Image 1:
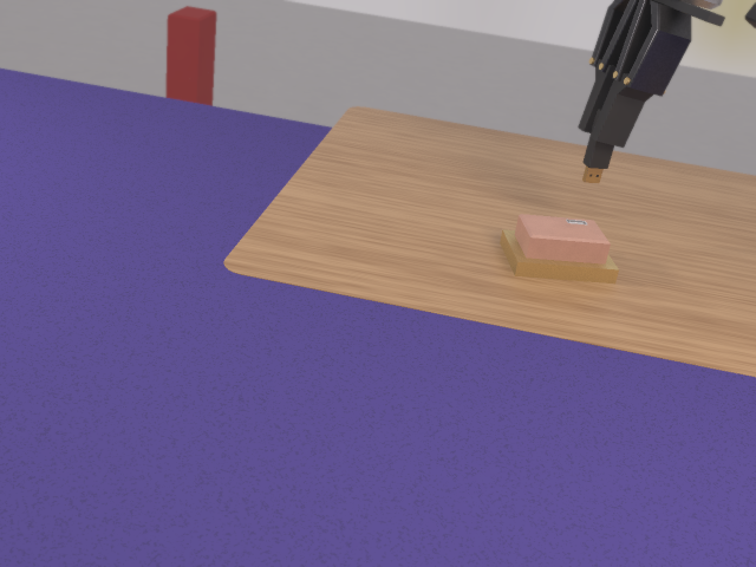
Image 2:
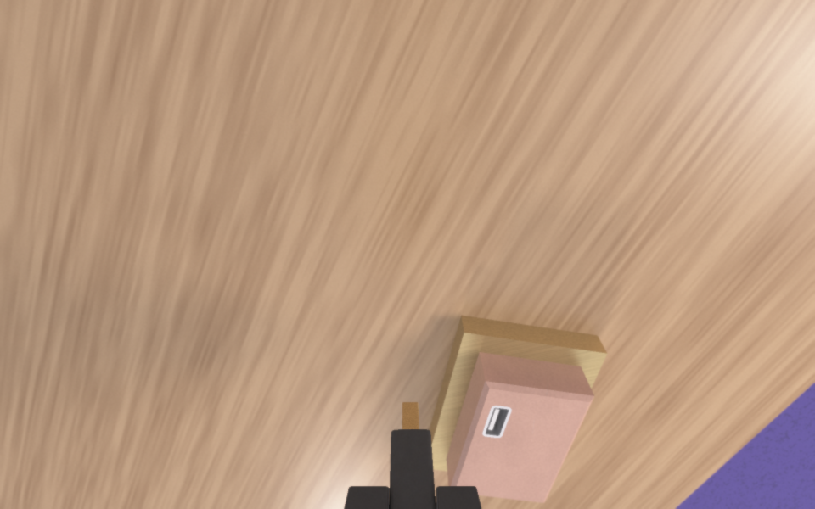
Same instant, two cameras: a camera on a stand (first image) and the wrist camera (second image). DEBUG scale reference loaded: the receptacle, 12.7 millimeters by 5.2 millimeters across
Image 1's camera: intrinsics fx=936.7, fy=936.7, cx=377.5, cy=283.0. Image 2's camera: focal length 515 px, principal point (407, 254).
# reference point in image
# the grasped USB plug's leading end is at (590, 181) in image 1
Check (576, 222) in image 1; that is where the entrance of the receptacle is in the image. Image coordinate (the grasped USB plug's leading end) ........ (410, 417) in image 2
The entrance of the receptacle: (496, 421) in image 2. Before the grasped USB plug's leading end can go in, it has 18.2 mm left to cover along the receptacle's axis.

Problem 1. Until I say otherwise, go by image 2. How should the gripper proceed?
Swing the grasped USB plug's tail end 2° away from the camera, pivoting on its tip. Roll it 10° clockwise, as seen from its tail end. Move the grasped USB plug 26.6 mm right and 24.5 mm away from the camera. Then guide it straight in.

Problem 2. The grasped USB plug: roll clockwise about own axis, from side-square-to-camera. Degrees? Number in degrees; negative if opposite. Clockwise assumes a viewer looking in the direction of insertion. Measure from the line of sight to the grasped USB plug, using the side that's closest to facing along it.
1

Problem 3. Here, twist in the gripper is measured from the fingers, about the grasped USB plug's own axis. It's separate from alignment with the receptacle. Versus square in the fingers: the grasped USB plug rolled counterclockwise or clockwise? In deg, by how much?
0°
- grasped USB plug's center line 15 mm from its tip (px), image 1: (596, 162)
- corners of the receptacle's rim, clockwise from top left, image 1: (566, 219), (584, 221), (586, 224), (568, 222)
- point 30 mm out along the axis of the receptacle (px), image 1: (586, 181)
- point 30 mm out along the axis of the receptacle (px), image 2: (513, 501)
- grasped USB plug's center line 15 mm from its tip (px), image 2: (410, 459)
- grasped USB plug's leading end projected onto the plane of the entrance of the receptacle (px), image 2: (409, 374)
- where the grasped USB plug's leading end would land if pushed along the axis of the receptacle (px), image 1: (584, 205)
